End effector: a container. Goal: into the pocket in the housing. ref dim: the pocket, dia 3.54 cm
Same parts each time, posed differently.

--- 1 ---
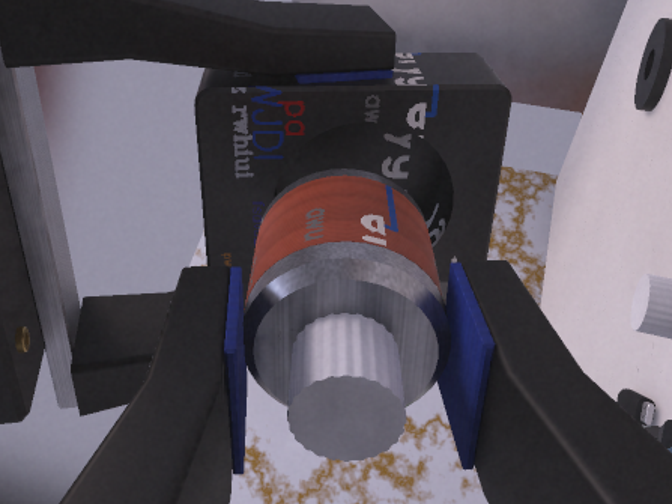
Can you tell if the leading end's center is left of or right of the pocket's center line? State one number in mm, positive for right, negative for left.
-4.8
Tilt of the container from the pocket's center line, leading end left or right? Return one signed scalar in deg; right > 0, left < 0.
3
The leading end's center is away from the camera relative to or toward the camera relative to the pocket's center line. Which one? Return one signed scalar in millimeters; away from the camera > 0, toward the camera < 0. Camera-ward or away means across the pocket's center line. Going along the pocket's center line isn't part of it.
-3.1
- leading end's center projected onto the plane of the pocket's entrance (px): (336, 195)
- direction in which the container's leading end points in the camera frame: [0.06, -0.50, 0.87]

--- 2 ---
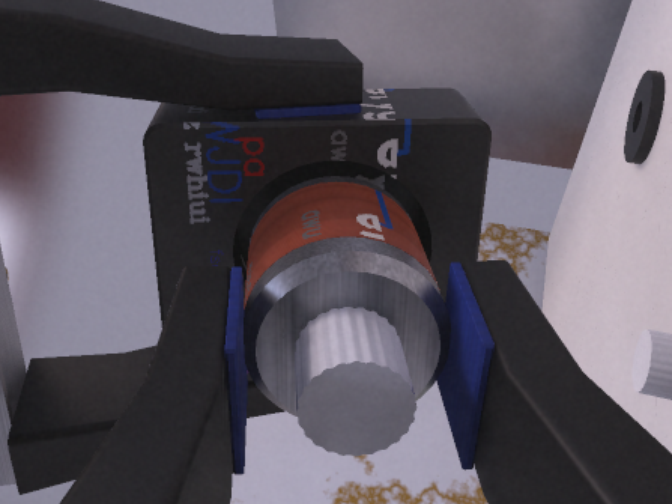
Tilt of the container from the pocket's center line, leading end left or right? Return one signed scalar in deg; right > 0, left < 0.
0
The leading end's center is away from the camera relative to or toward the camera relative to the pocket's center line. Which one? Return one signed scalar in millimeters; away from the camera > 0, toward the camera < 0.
-0.9
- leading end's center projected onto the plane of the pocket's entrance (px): (332, 248)
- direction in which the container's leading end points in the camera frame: [0.00, -0.42, 0.91]

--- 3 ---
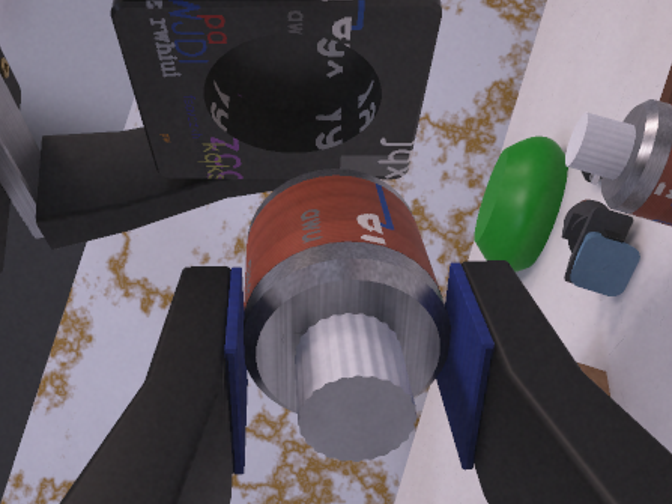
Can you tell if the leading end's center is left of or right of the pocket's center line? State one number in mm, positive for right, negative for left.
7.3
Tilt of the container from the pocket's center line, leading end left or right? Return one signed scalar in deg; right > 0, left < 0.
-3
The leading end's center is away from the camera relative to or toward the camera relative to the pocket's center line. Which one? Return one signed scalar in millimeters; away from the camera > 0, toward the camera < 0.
0.5
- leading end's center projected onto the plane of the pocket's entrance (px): (329, 100)
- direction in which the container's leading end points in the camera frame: [-0.01, -0.50, 0.87]

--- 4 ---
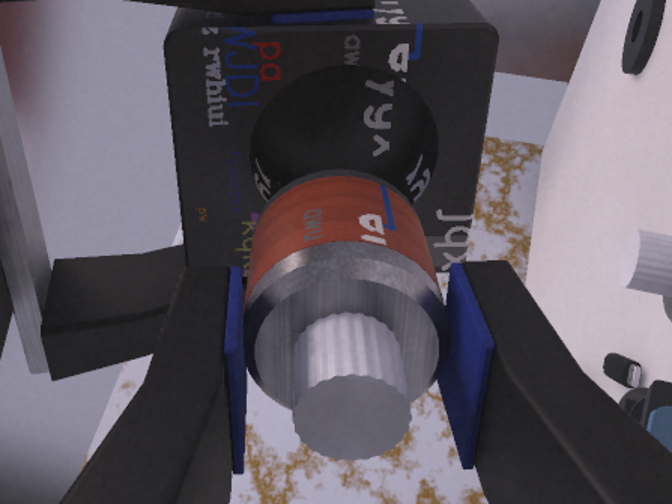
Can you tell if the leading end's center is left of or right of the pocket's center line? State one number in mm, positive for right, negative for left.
-3.9
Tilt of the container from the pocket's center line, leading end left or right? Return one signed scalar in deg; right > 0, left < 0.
2
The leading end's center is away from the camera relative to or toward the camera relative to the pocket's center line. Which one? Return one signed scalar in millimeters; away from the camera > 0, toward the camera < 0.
8.4
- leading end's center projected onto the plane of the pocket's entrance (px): (330, 196)
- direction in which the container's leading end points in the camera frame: [0.03, -0.49, 0.87]

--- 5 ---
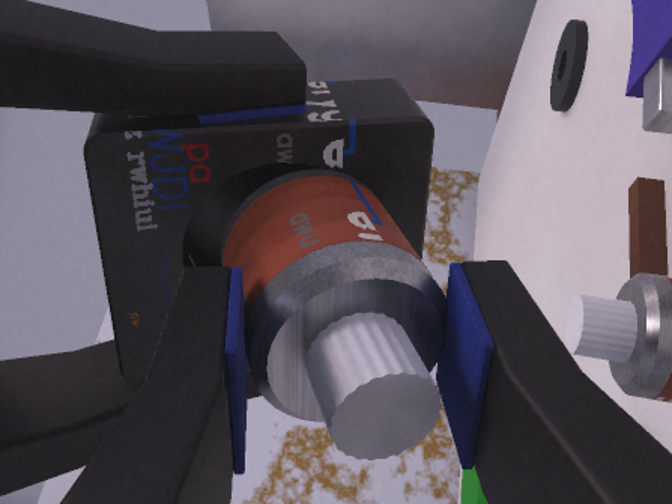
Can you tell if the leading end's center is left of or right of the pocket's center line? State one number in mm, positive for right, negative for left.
4.1
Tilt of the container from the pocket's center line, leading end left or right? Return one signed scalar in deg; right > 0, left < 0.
-6
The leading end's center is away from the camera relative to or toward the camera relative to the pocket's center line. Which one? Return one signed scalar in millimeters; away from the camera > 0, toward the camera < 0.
-2.5
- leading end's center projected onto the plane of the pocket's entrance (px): (301, 235)
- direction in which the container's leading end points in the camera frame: [-0.22, -0.49, 0.84]

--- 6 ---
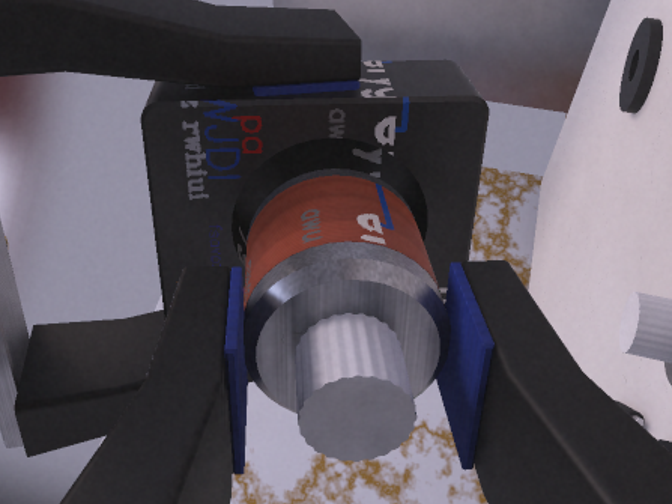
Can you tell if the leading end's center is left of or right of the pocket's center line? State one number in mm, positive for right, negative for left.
0.0
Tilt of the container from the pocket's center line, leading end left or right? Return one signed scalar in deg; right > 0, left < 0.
0
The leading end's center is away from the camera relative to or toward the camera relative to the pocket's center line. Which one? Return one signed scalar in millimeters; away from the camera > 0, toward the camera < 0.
0.0
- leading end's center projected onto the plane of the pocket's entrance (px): (329, 228)
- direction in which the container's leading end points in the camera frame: [-0.01, -0.50, 0.87]

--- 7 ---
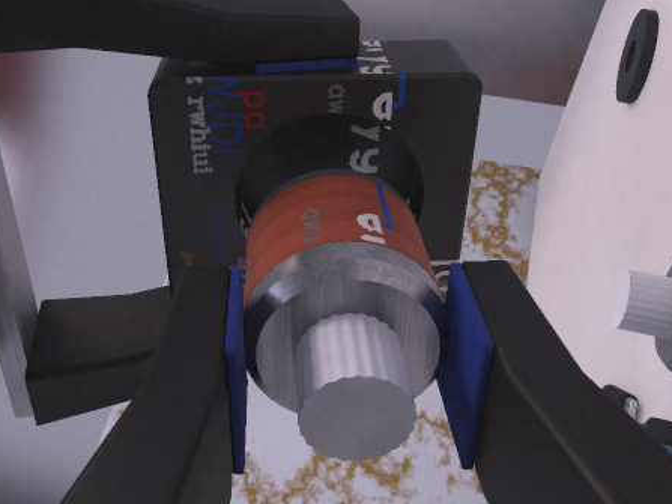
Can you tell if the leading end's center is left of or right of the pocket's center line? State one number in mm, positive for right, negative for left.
-0.6
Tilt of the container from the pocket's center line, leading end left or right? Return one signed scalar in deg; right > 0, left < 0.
0
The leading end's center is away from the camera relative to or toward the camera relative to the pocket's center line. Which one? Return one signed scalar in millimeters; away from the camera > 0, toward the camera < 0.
1.7
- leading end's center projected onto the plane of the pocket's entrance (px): (327, 209)
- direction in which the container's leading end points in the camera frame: [-0.01, -0.50, 0.87]

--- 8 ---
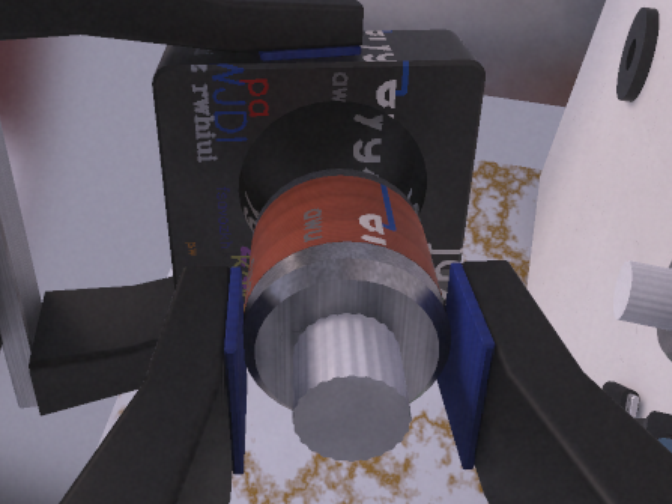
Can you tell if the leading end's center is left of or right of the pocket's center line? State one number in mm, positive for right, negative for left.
-0.7
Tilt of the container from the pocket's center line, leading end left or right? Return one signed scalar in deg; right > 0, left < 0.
2
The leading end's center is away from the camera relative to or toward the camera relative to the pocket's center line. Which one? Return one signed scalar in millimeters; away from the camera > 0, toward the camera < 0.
3.4
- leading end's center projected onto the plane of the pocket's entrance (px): (331, 206)
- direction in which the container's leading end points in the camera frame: [0.03, -0.50, 0.87]
